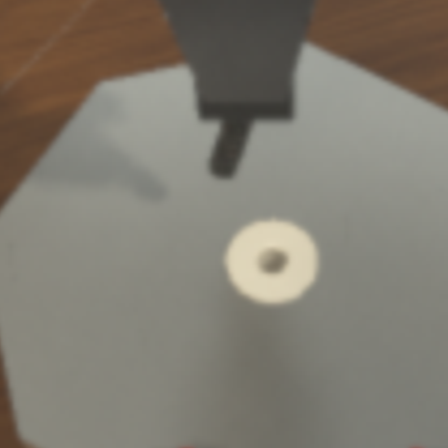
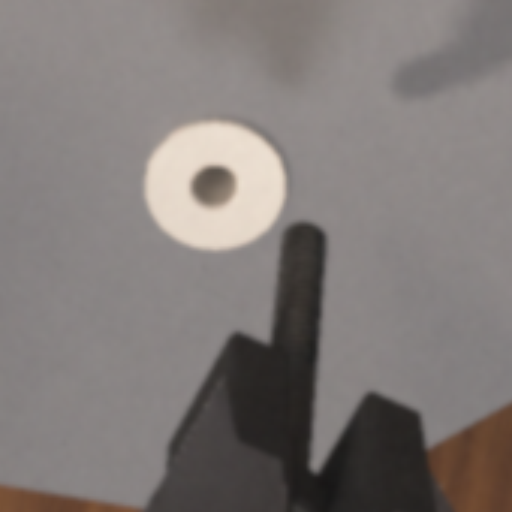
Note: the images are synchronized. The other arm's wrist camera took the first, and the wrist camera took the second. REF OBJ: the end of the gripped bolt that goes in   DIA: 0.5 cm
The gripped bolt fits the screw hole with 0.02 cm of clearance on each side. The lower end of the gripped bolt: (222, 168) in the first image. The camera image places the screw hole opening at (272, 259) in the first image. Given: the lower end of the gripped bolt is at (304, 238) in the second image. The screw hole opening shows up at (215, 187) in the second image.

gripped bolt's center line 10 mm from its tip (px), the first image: (234, 133)
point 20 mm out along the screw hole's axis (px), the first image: (272, 199)
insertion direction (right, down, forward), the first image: [-0.01, 0.32, 0.95]
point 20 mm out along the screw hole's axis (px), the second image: (215, 280)
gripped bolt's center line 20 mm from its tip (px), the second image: (291, 383)
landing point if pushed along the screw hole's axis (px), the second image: (296, 151)
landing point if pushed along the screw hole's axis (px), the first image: (226, 228)
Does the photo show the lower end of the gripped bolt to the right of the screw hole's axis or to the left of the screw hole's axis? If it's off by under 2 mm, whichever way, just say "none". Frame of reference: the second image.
right
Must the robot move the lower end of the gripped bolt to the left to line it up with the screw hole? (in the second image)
yes
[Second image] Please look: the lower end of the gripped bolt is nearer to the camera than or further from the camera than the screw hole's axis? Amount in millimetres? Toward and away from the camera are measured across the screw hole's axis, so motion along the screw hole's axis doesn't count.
nearer, 4 mm
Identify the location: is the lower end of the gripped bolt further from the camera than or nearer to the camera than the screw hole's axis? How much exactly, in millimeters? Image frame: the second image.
nearer, 4 mm
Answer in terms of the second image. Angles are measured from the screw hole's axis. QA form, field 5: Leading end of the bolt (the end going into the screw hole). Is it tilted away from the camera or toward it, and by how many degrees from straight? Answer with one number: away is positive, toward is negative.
-11°
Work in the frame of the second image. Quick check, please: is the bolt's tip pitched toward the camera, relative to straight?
Yes
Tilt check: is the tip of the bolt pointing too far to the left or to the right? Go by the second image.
right
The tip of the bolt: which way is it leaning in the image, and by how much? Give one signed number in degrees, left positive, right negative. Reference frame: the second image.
-7°
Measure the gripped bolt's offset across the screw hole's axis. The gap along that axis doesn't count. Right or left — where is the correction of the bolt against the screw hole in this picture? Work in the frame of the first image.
Right
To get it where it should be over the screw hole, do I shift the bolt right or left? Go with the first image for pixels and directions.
right
